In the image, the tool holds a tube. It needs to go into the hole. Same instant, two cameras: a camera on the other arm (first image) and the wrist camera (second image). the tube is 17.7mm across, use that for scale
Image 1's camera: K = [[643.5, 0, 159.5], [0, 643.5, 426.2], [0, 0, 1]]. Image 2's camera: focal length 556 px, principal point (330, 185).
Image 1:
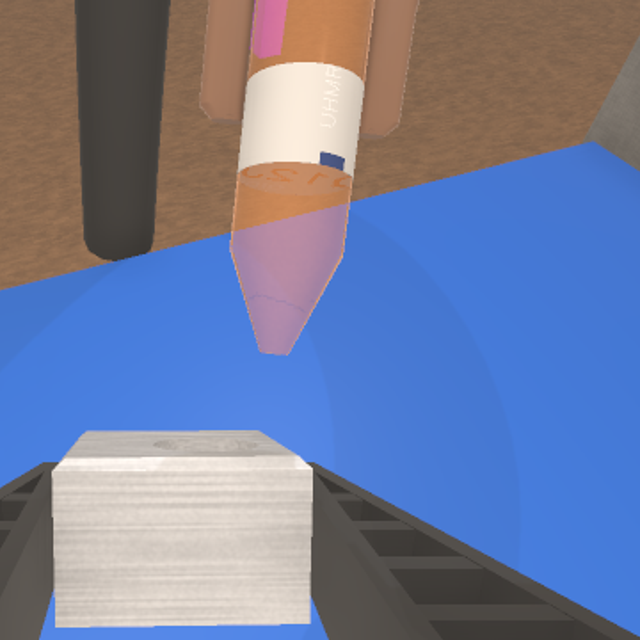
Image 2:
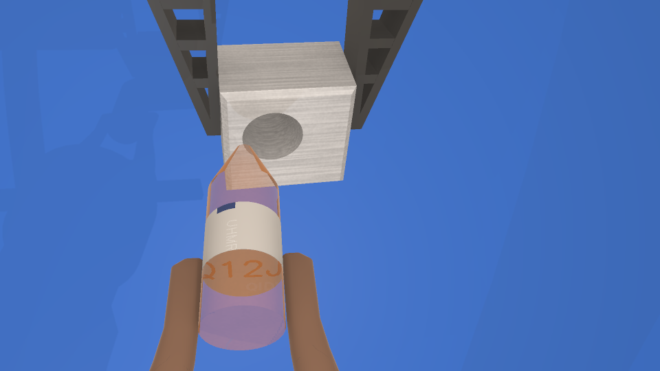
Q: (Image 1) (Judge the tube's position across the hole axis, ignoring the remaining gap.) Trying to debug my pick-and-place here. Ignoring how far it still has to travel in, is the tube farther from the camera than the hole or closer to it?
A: Closer
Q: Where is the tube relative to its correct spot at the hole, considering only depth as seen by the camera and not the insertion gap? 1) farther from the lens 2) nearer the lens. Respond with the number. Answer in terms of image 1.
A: 2
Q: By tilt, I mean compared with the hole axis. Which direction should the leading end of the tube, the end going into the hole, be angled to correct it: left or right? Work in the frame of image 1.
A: right
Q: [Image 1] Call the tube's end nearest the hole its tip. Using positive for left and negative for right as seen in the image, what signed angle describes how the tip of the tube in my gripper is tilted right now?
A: 6°
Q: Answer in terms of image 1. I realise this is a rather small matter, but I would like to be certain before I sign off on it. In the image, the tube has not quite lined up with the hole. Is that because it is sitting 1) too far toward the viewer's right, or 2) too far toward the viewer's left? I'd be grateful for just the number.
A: 1
